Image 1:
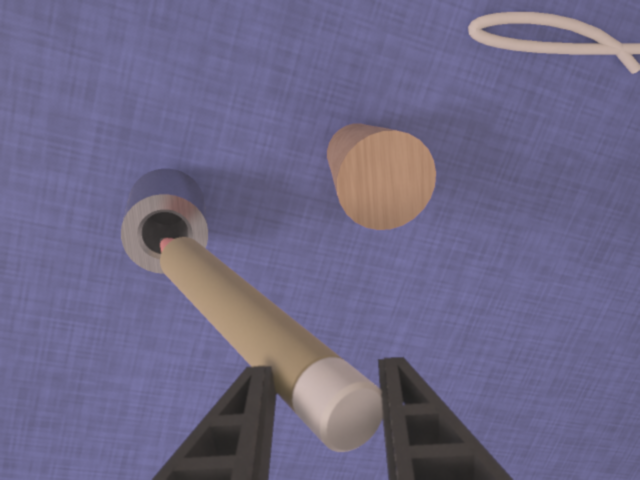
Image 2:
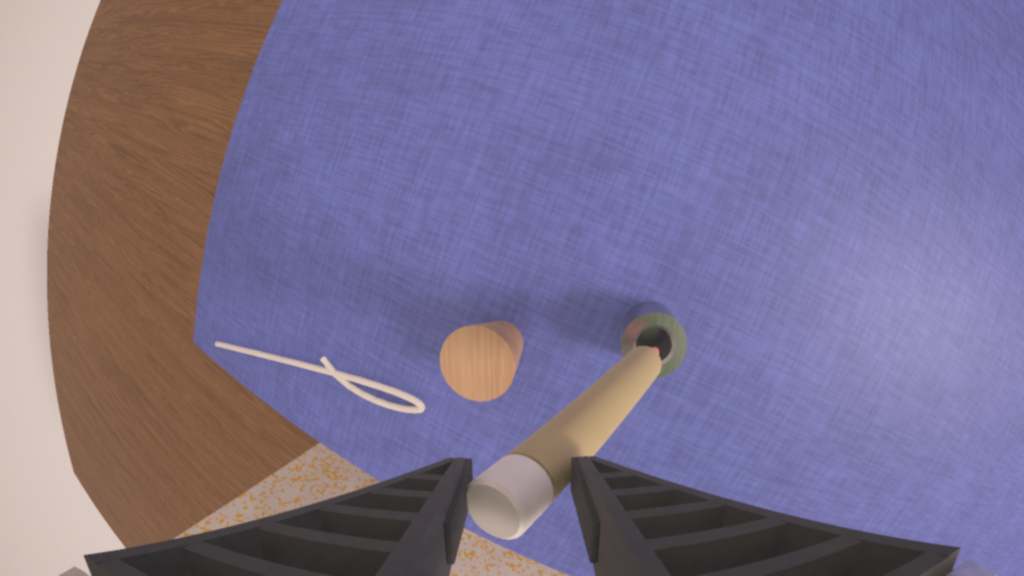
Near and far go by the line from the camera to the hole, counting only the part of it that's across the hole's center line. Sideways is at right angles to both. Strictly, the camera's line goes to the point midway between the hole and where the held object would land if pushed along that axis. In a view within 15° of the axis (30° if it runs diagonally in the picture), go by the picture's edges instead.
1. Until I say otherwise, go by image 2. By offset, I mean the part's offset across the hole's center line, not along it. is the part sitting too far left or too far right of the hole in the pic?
too far right
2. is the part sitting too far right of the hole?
yes
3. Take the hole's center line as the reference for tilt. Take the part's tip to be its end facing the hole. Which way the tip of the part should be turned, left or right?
It should be turned to the left.
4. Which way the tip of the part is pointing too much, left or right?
It points too much to the right.
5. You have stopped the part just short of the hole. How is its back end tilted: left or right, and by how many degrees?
Left, 18°
